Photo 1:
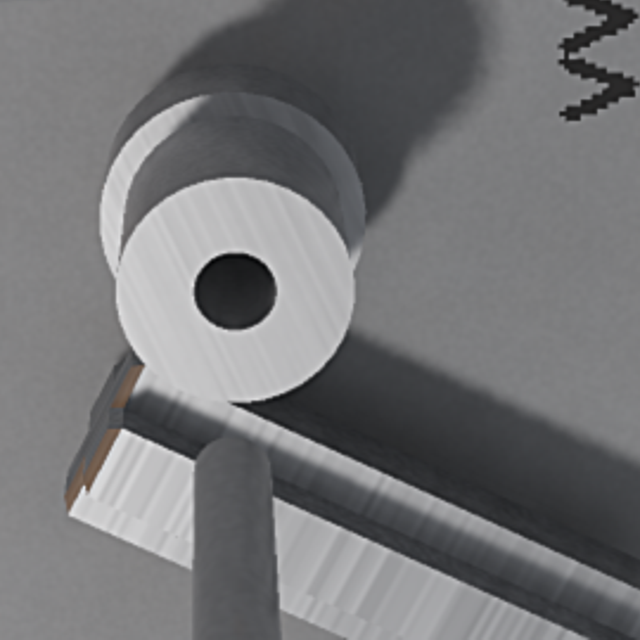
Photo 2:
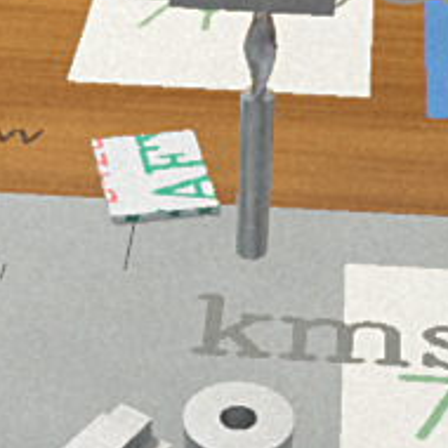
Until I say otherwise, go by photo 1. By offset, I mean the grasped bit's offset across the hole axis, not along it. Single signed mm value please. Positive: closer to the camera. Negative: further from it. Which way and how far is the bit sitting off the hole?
1

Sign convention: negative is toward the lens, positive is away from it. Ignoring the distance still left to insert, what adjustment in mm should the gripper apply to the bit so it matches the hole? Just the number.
1

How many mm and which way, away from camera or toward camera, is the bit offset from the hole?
1 mm toward the camera.
